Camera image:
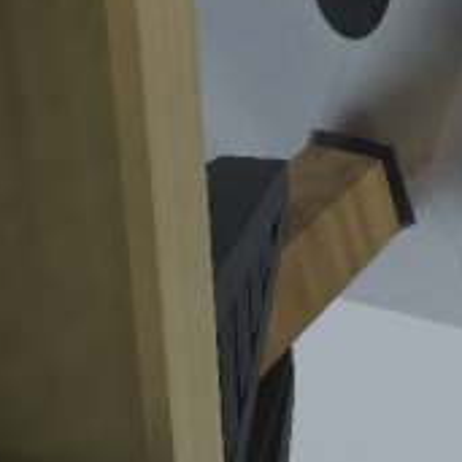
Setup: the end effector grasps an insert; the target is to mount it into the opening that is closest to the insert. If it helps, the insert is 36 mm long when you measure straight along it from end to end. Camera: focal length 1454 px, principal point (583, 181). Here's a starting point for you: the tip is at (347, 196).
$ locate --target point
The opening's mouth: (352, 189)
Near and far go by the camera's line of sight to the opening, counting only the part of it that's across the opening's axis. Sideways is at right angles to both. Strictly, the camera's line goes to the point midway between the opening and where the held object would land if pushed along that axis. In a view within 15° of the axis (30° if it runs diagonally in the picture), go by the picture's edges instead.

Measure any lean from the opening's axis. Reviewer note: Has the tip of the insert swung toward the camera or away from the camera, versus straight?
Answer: The tip has swung 3° away from the camera.
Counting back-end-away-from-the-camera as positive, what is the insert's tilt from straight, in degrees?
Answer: -3 degrees
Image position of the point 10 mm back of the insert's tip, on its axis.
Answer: (291, 247)
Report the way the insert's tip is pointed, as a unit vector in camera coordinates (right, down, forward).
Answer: [0.29, -0.39, 0.88]
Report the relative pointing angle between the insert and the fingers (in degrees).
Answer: 18 deg
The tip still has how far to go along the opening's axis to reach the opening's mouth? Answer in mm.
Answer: 1.3 mm
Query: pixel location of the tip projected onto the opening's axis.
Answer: (345, 196)
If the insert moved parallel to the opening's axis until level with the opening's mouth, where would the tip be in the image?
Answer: (354, 189)
